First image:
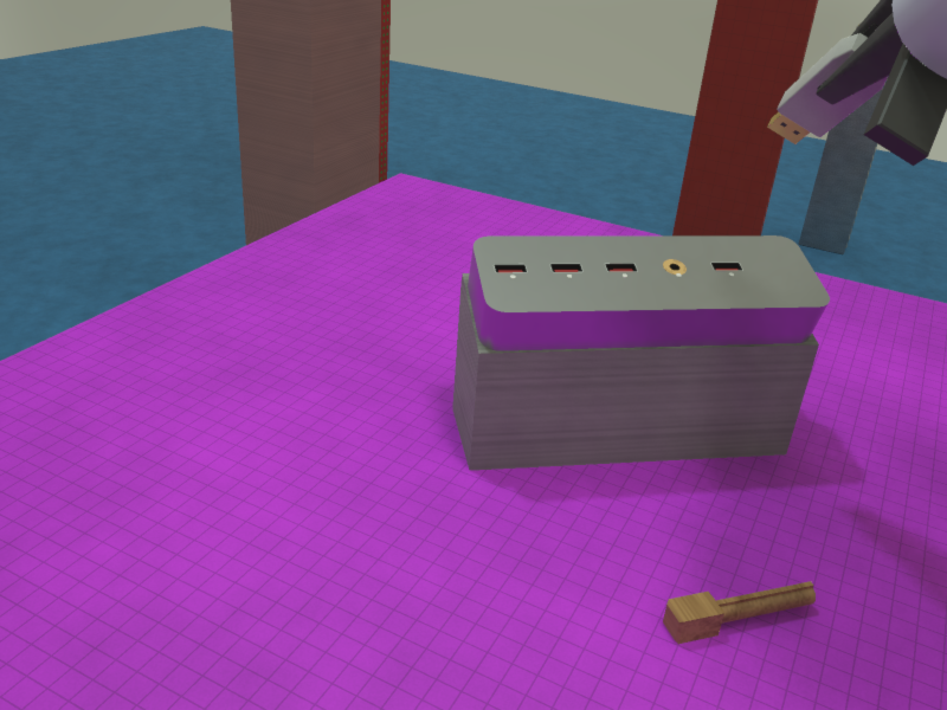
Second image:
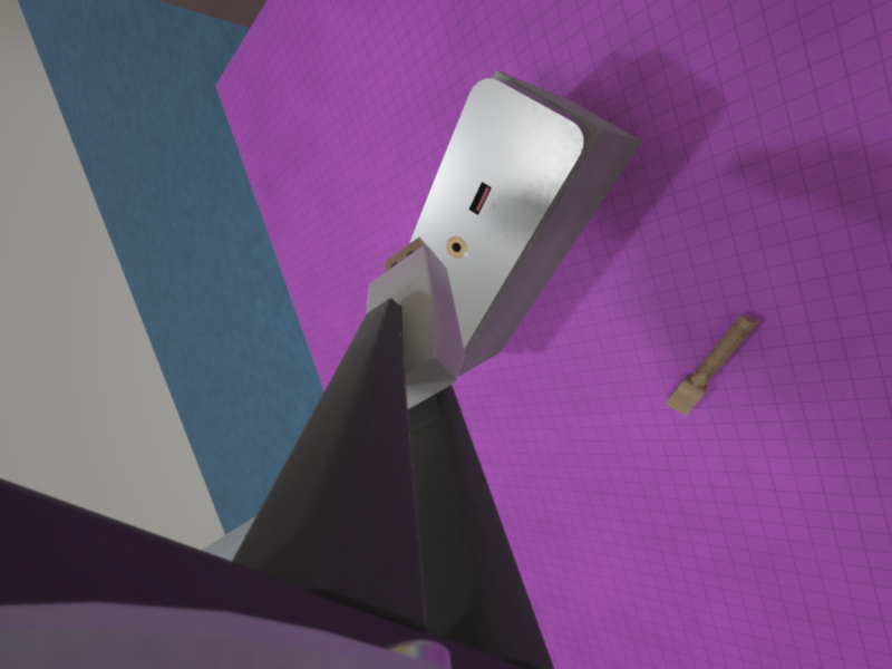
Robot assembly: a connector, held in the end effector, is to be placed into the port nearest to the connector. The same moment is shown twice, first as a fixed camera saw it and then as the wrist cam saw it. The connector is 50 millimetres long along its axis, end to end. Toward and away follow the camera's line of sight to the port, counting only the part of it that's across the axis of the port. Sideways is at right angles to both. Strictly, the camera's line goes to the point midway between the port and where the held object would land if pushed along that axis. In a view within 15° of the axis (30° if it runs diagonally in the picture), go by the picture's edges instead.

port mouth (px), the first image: x=726, y=266
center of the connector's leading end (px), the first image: x=783, y=131
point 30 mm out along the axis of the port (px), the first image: x=751, y=207
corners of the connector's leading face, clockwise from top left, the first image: x=771, y=117, x=799, y=135, x=795, y=145, x=766, y=127
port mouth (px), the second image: x=480, y=198
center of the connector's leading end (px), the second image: x=406, y=254
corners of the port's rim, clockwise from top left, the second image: x=481, y=181, x=492, y=187, x=478, y=215, x=468, y=209
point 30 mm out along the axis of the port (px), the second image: x=450, y=213
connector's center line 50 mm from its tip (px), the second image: x=414, y=387
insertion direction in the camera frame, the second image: [0.40, -0.44, 0.80]
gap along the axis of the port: 66.1 mm
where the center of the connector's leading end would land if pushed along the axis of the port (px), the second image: x=484, y=208
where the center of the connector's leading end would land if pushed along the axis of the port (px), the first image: x=724, y=272
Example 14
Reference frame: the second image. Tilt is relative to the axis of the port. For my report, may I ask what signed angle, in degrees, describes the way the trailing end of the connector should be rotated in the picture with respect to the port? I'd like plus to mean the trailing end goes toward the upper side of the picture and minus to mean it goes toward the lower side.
+23°
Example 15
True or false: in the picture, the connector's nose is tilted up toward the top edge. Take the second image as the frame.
True
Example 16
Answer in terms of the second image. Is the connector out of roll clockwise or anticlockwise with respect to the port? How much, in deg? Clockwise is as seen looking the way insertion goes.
clockwise, 31 degrees
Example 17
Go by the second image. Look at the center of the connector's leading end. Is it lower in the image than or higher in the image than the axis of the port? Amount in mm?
lower, 4.1 mm
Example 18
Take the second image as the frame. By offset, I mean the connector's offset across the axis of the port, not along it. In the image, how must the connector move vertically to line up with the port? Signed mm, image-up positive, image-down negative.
+4.1 mm
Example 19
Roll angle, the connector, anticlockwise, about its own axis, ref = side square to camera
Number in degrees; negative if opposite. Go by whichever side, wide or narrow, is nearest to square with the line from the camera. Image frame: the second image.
36
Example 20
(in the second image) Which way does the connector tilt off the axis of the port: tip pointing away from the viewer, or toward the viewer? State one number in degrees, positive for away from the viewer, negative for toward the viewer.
20
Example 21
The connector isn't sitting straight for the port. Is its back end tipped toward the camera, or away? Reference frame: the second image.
Toward
